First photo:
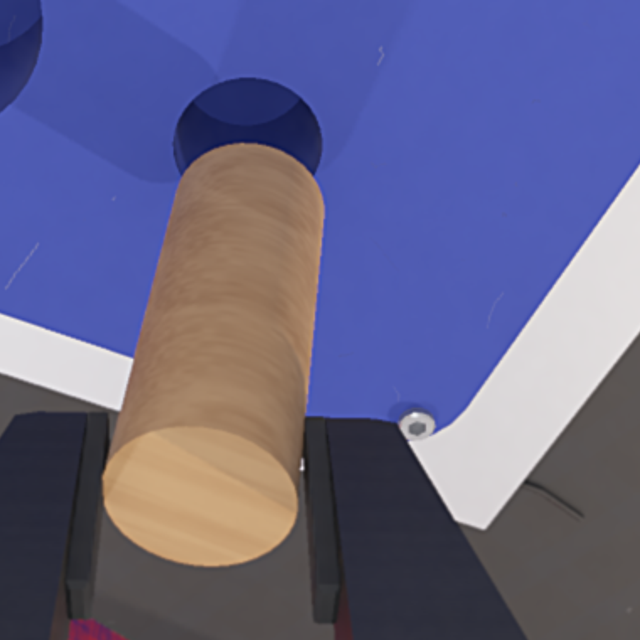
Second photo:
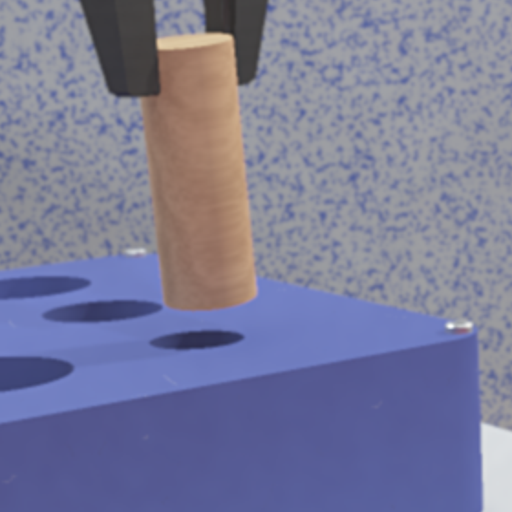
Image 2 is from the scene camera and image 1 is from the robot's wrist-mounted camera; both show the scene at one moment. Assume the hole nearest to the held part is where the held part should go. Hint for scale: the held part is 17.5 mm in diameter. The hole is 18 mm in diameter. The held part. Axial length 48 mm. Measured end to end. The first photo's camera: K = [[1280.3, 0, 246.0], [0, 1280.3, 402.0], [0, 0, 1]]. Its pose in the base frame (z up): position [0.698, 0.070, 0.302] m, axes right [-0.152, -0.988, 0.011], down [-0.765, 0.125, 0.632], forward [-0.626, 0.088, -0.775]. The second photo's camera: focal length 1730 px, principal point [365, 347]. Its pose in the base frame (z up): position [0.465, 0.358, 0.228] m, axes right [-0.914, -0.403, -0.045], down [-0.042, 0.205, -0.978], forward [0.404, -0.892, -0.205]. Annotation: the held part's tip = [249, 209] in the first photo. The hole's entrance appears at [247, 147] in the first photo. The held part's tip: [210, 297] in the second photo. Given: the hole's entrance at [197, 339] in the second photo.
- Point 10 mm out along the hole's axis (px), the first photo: [248, 189]
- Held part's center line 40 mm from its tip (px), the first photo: [209, 442]
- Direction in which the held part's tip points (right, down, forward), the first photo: [0.10, -0.66, 0.75]
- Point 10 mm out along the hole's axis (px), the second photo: [193, 287]
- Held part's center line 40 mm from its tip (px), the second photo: [187, 83]
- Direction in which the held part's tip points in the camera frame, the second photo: [0.07, 0.95, 0.31]
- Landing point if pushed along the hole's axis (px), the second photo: [213, 341]
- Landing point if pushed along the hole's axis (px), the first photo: [248, 174]
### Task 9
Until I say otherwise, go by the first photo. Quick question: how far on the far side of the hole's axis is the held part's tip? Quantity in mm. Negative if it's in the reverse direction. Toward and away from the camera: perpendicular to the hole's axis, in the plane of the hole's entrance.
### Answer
4
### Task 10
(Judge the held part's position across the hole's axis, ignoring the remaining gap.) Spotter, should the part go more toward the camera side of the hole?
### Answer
Yes
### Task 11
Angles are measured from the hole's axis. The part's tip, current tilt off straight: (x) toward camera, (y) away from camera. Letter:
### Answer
x
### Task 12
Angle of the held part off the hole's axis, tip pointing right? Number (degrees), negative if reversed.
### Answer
6
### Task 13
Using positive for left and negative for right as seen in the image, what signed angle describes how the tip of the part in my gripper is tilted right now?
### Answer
-6°
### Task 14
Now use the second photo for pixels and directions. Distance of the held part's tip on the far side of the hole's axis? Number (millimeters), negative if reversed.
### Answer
-2
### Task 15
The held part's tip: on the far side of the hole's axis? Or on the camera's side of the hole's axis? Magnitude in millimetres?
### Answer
Camera's side, 2 mm
